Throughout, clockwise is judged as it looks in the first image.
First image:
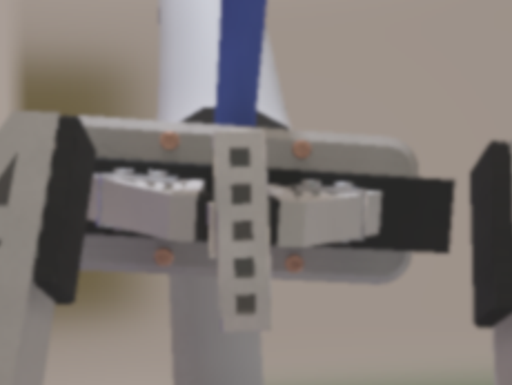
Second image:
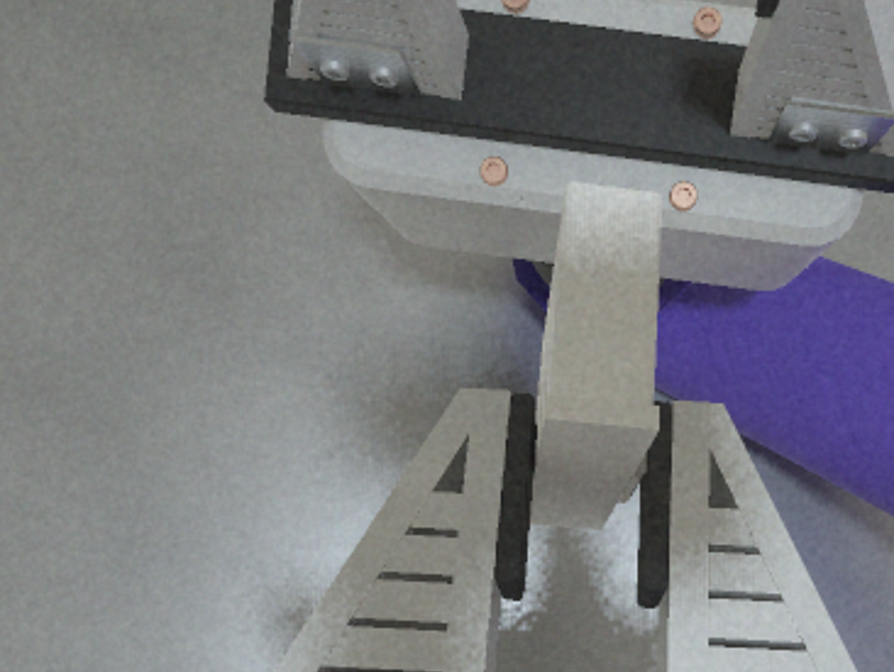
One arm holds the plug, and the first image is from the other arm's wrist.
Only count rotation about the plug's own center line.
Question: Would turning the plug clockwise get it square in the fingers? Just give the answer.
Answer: Yes

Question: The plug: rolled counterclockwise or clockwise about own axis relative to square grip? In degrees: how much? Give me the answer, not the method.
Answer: 6° counterclockwise
